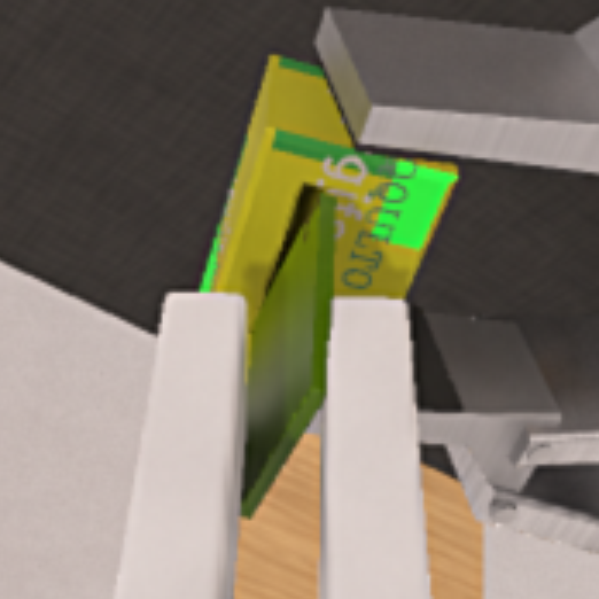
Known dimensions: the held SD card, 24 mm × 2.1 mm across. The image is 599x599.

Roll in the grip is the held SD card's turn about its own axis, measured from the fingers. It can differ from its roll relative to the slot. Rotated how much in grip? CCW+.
-20°
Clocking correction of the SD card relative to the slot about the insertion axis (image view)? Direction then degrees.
CCW 5 deg
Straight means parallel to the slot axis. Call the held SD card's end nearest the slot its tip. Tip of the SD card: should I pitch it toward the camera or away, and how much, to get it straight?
Away, 5°
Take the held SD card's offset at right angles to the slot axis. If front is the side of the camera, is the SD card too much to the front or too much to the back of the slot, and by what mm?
Too much to the front, 3.2 mm.
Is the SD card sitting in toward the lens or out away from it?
in
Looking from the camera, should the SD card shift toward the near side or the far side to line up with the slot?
Far side
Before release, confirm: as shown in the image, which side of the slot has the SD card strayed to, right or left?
Right
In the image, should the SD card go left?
Yes
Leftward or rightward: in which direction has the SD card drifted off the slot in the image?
Rightward
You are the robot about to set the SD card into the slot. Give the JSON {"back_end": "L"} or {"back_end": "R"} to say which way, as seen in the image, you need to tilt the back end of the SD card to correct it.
{"back_end": "R"}
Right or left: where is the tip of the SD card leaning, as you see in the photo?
right
